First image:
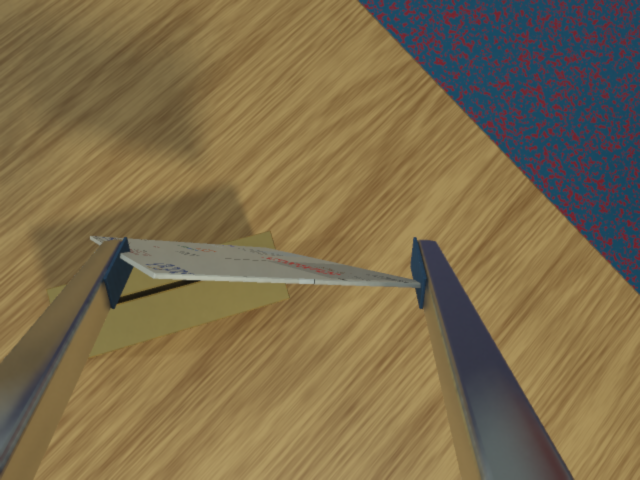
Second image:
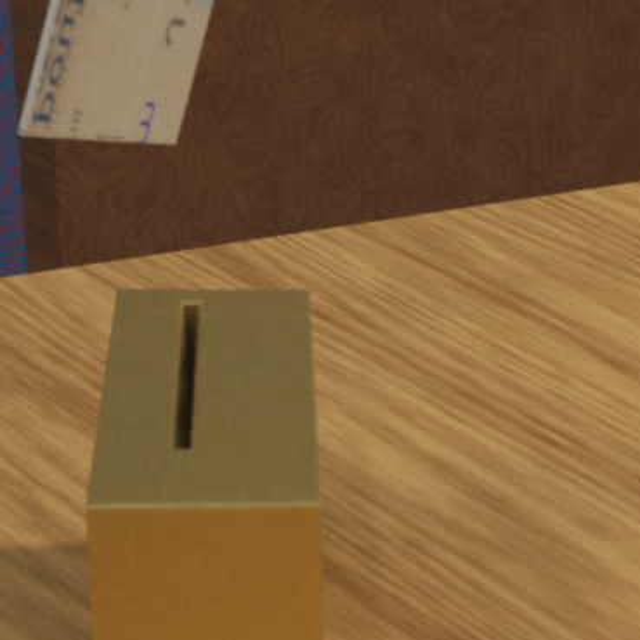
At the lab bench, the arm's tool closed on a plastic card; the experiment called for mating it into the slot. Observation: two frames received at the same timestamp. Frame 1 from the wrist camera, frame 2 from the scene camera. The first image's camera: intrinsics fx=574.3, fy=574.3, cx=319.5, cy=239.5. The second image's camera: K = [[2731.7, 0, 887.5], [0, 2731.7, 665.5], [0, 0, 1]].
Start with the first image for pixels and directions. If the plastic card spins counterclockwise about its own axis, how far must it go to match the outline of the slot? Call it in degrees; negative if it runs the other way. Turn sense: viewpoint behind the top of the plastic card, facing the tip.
18

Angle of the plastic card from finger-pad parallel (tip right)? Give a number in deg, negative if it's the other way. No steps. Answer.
-28

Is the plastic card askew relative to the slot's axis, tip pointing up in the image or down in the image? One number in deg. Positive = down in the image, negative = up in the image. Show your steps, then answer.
Tip at (184, 243)
50 mm back along its center line: (240, 260)
If it were straight, that would be at (183, 210)
The difference has a component of 46.0 px down in the image
At about 4.38 px/mm, that's 46.0 / 4.38 = 10.5 mm
Its top leans asin(10.5 / 50) = 12° that way, so its tip points up in the image
Answer: -12

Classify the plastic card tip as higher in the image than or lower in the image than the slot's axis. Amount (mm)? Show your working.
Tip at (184, 243), slot at (188, 281)
Gap along the axis ≈ 29.6 mm
Pushed straight in, it lands at (184, 255)
Its miss has a component of 25.0 px up in the image
Scale that way ≈ 2.81 px/mm
Offset = 25.0 / 2.81 = 8.9 mm
Answer: 8.9 mm higher

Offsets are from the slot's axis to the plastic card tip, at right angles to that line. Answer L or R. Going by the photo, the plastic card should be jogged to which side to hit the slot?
R

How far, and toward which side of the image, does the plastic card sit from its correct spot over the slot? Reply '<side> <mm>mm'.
left 1.9mm

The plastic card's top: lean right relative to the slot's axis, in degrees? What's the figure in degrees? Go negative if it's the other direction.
15

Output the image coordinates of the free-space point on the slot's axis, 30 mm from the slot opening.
(189, 272)

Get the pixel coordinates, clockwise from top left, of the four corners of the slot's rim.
(108, 299), (262, 257), (263, 263), (110, 305)

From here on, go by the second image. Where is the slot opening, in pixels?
(186, 369)

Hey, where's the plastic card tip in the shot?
(102, 140)

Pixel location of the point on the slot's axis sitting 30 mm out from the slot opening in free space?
(178, 139)

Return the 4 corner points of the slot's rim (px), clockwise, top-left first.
(183, 301), (199, 302), (190, 446), (172, 446)

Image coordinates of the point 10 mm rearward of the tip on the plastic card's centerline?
(122, 61)

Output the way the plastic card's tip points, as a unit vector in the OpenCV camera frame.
[-0.30, 0.94, 0.18]

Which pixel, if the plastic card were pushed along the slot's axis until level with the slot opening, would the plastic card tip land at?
(114, 367)
